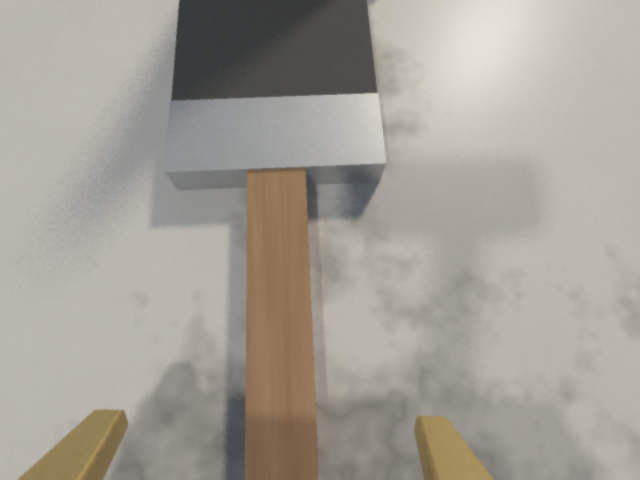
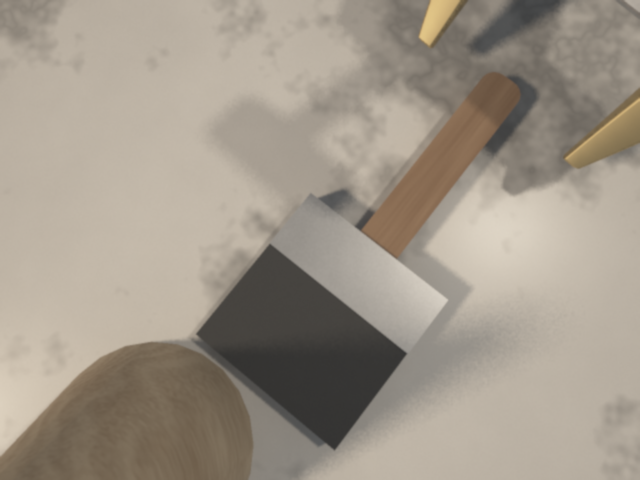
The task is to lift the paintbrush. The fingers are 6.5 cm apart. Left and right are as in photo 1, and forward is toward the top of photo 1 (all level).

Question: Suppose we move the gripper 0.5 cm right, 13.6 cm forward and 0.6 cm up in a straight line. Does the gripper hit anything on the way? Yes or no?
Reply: No
